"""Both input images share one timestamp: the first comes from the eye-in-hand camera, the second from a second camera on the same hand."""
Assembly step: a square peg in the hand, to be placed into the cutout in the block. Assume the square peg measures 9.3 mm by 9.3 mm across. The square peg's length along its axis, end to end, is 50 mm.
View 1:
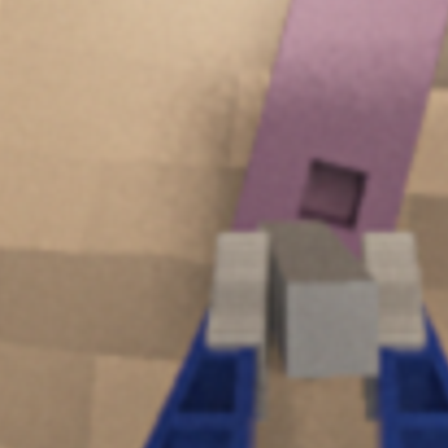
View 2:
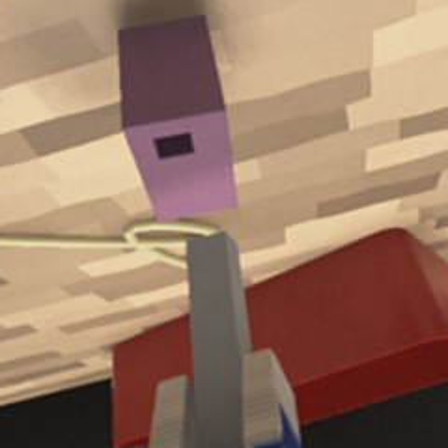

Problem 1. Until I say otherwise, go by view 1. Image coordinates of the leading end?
(291, 254)
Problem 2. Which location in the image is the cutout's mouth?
(333, 195)
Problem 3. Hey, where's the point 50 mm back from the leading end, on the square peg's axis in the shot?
(332, 328)
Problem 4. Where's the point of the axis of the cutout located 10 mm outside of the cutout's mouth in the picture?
(335, 204)
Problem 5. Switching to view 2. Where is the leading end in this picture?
(212, 242)
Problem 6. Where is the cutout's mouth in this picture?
(174, 146)
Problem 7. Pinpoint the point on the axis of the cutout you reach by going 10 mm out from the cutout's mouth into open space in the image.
(178, 178)
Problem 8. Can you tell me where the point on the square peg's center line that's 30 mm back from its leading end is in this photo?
(227, 399)
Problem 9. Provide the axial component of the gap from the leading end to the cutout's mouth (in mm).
31.3 mm
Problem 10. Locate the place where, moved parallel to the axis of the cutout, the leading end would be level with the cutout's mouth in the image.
(194, 130)
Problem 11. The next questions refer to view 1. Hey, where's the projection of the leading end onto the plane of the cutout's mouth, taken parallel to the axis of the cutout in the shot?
(290, 218)
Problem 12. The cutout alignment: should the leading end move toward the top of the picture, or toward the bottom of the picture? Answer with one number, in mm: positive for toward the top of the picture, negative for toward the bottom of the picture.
3.8
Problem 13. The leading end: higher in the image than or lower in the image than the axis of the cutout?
lower
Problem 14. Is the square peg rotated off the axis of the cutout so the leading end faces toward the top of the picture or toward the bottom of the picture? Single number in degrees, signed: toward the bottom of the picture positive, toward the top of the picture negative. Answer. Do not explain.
3
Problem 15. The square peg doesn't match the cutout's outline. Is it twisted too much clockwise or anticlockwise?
anticlockwise
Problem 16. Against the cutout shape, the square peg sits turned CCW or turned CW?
CCW
